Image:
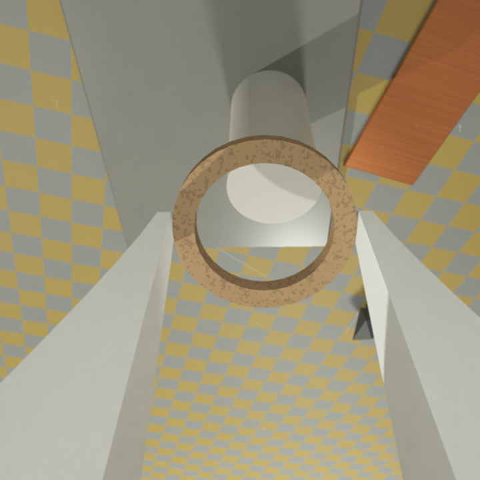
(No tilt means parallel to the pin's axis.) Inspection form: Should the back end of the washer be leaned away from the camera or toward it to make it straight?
The back end should be leaned 17° away from the camera.
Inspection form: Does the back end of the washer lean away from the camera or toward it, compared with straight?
The back end leans 17° toward the camera.
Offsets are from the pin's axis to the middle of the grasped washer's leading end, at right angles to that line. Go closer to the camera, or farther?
Farther.
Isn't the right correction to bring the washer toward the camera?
No
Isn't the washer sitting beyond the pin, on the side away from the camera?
No
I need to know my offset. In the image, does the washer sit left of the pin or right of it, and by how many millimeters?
Left of it, 2.8 mm
